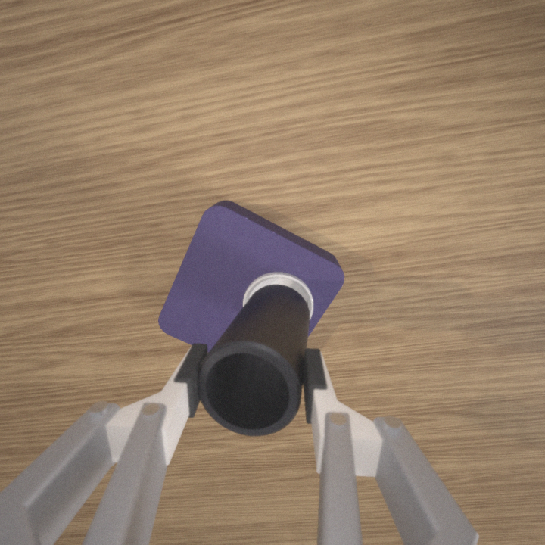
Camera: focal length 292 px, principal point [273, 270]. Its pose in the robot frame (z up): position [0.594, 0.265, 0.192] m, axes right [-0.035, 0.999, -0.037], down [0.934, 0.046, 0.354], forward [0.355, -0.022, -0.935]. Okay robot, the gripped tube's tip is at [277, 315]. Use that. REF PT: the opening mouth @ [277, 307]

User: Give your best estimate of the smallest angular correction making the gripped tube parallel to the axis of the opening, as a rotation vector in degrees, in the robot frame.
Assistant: [-7, 7, 0]
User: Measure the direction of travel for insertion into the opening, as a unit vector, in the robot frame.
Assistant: [0.00, 0.00, -1.00]
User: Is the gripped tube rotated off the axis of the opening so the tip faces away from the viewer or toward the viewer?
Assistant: away
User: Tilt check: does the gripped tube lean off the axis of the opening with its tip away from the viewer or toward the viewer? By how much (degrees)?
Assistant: 7.3° away
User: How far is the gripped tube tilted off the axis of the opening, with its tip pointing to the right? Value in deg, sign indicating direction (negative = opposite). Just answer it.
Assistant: 7.5
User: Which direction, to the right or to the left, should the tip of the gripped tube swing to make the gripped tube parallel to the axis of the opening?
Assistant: left
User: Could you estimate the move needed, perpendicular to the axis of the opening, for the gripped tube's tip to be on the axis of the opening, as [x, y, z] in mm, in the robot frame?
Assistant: [1.6, 0.1, 0.0]
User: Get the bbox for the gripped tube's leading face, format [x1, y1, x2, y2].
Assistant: [246, 284, 309, 345]
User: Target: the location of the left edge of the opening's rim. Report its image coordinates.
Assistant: [247, 305]
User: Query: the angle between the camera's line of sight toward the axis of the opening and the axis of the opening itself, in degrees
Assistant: 28.0
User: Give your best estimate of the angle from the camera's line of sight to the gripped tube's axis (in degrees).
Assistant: 23.4
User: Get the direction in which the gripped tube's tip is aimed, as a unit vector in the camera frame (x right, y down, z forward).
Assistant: [0.16, -0.22, 0.96]
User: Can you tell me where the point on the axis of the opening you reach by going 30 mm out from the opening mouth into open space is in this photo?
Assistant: [276, 334]
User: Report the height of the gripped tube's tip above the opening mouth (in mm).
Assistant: 12.9
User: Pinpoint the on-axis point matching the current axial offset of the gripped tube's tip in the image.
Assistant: [277, 317]
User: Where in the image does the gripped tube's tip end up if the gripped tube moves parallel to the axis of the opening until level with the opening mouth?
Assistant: [277, 305]
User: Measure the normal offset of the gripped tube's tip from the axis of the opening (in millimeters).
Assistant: 1.6
